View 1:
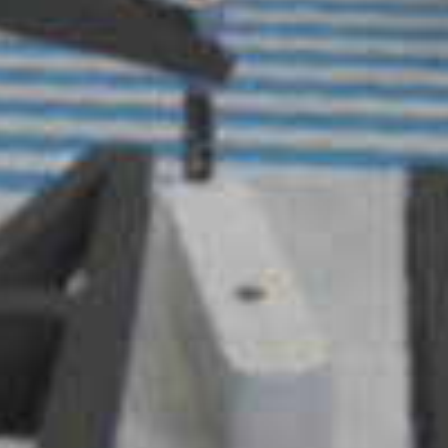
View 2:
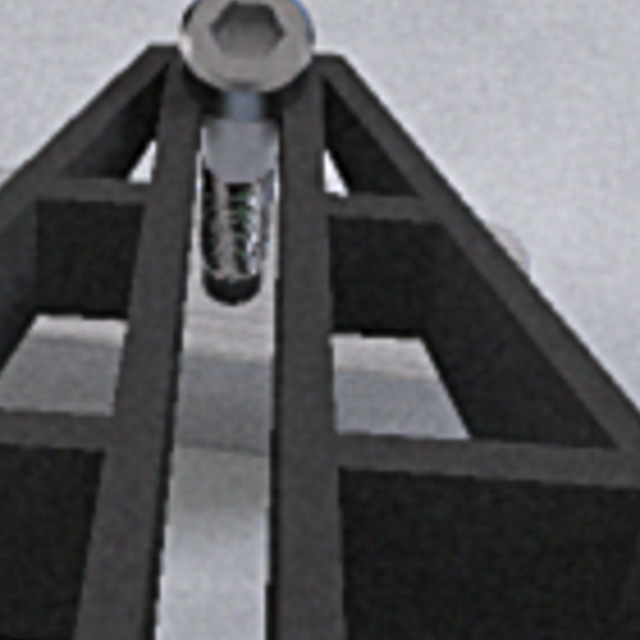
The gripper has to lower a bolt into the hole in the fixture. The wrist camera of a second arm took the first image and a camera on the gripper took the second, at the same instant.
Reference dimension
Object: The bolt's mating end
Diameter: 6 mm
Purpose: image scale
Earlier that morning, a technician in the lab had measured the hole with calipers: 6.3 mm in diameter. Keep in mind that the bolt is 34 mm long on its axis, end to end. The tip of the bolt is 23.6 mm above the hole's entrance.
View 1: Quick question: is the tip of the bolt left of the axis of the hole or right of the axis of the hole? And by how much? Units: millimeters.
left, 8.7 mm
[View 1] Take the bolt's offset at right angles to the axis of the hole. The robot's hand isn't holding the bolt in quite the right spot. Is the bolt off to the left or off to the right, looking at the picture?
It's off to the left.
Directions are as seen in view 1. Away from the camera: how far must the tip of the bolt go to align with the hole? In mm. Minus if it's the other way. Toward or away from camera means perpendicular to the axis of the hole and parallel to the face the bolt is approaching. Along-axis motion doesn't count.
2.0
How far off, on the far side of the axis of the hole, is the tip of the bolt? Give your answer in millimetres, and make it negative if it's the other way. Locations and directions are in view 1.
-2.0
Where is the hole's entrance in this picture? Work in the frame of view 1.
(249, 294)
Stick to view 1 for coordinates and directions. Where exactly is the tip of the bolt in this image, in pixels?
(199, 179)
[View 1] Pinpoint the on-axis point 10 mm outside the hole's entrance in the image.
(248, 244)
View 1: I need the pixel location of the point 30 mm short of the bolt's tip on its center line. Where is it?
(196, 14)
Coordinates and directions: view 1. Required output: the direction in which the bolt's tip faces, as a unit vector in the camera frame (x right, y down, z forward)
[0.02, 0.89, 0.45]
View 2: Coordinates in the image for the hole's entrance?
(231, 277)
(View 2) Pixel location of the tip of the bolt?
(233, 250)
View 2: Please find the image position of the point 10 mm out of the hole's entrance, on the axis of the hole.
(234, 231)
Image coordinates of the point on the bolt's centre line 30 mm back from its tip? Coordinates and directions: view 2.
(245, 58)
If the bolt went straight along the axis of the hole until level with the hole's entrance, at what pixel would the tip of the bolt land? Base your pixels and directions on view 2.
(226, 359)
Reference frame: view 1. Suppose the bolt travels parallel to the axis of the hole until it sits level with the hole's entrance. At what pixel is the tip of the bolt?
(201, 299)
